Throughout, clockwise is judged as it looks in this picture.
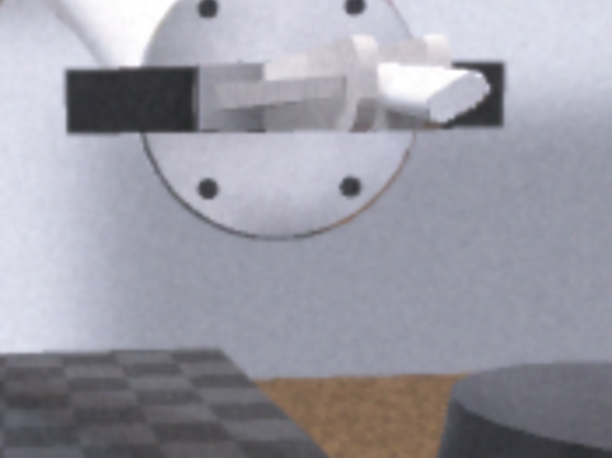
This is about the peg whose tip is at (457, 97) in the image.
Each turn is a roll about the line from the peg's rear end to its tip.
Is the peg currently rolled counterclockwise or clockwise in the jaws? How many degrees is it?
counterclockwise, 31 degrees
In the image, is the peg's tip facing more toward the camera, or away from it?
toward
